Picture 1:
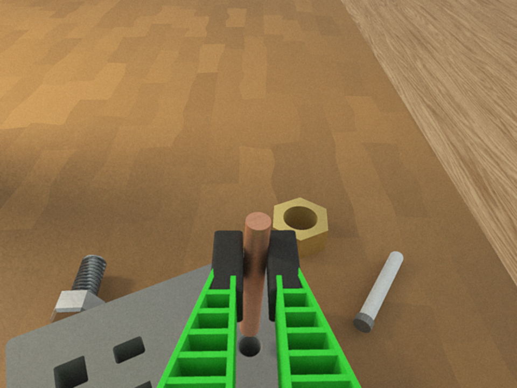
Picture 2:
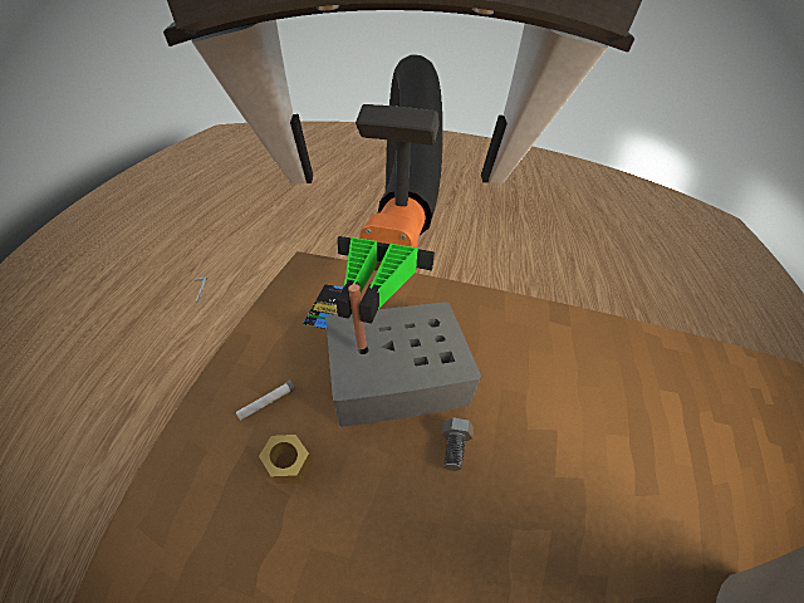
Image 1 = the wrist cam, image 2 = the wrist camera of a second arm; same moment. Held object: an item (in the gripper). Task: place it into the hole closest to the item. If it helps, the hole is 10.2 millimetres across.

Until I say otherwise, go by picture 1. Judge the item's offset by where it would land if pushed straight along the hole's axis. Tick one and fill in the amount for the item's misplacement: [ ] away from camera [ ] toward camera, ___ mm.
Away from camera, 3.4 mm

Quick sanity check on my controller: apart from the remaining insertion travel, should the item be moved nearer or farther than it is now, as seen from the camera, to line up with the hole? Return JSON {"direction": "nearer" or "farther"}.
{"direction": "nearer"}

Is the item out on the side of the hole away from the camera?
Yes

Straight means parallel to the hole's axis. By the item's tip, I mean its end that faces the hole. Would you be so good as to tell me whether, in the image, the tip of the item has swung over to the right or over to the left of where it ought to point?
It has swung 3° over to the left.

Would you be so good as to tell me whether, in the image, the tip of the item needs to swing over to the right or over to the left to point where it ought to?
It needs to swing 3° over to the right.
